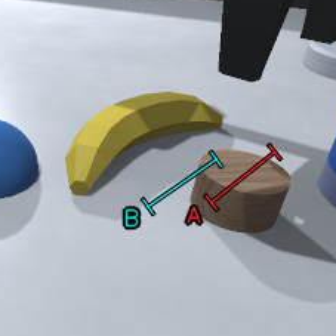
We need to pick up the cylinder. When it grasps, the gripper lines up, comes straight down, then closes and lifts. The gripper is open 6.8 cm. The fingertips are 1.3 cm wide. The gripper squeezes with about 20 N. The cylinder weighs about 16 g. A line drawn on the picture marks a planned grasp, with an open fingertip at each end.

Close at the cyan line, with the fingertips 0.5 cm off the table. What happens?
It slips out as the fingers close.
